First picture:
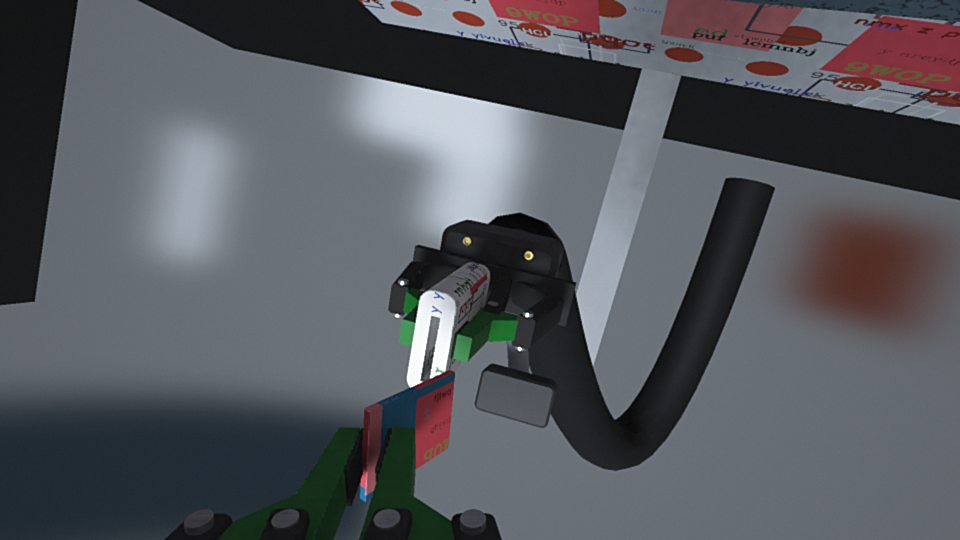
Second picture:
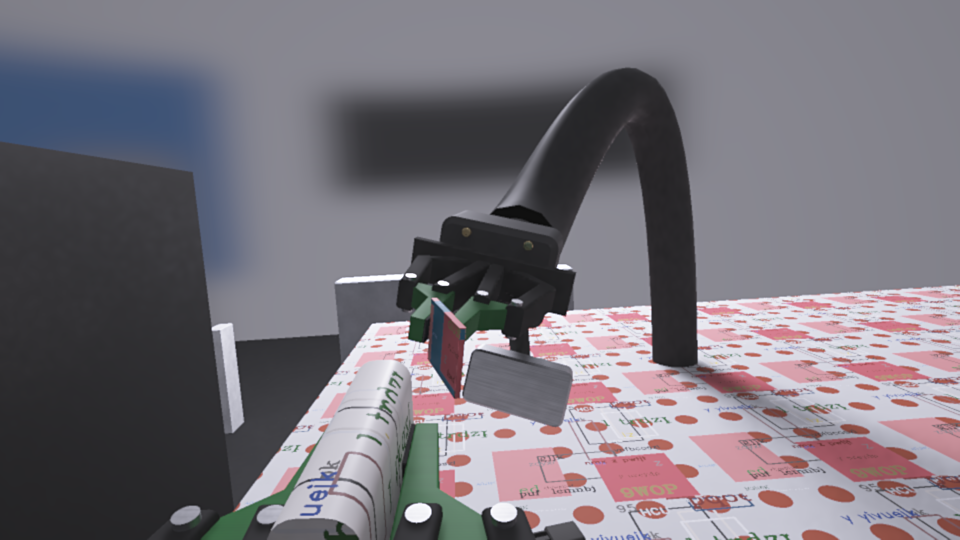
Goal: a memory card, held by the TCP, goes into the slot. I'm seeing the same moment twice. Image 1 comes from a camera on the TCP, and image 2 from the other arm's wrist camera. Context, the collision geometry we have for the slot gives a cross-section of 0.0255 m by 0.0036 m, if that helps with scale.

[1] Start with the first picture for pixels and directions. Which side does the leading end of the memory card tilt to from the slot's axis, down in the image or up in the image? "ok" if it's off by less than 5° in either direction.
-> ok
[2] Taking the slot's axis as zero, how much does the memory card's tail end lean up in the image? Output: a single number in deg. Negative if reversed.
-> 3
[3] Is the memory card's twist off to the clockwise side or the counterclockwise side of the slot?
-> counterclockwise
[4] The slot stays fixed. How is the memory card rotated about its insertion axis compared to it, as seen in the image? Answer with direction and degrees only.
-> counterclockwise 6 degrees
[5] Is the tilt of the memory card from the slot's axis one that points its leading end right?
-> Yes
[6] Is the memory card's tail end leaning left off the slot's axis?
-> Yes
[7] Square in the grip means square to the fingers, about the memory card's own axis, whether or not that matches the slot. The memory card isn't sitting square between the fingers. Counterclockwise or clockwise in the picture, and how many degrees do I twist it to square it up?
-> Counterclockwise, 6°
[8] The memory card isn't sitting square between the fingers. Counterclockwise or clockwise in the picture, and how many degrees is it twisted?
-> Clockwise, 6°
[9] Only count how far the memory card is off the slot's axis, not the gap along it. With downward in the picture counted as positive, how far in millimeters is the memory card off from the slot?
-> +5.2 mm
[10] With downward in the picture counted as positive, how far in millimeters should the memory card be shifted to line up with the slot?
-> -5.2 mm
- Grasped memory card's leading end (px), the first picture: [449, 409]
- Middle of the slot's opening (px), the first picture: [430, 350]
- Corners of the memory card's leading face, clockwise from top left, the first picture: [449, 369], [455, 371], [449, 447], [443, 445]
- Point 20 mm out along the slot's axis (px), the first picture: [408, 372]
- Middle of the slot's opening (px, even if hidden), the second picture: [387, 423]
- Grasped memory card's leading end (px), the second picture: [460, 364]
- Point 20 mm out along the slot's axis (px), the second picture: [400, 386]
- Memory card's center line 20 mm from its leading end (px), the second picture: [441, 340]
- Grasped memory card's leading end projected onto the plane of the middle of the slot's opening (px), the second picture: [455, 415]
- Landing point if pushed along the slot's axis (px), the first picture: [475, 368]
